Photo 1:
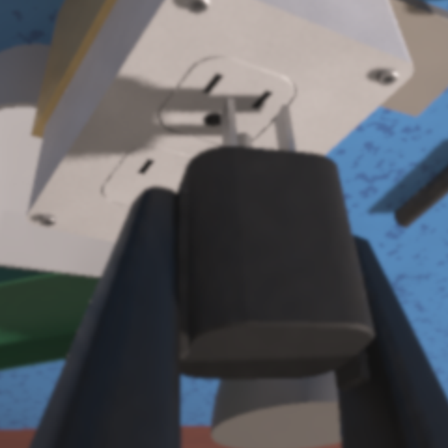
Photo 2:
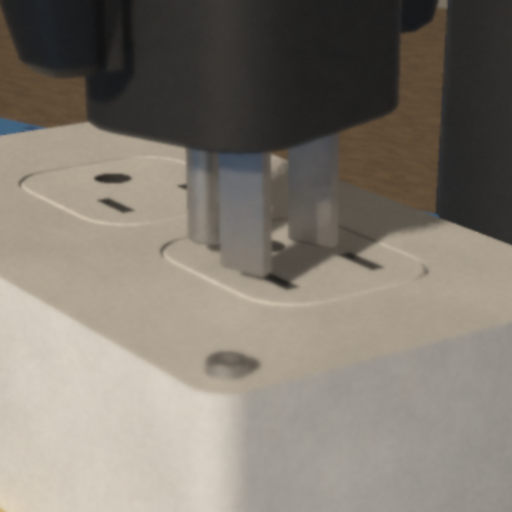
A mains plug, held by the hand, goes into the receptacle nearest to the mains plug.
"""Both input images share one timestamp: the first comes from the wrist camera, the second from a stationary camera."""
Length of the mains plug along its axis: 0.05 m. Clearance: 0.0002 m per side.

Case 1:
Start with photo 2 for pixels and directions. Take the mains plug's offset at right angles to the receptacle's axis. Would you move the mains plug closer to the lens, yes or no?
No
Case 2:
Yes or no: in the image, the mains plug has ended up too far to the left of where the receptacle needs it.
Yes
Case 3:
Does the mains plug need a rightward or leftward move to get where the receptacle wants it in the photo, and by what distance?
Rightward, 5.6 mm
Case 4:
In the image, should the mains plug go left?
No
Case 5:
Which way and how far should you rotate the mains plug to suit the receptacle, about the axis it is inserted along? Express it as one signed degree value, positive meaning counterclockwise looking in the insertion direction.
-15°
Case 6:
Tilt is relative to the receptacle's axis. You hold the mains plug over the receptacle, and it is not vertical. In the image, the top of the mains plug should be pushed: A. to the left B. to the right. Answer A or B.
B
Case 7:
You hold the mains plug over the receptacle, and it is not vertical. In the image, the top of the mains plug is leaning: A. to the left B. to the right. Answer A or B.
A
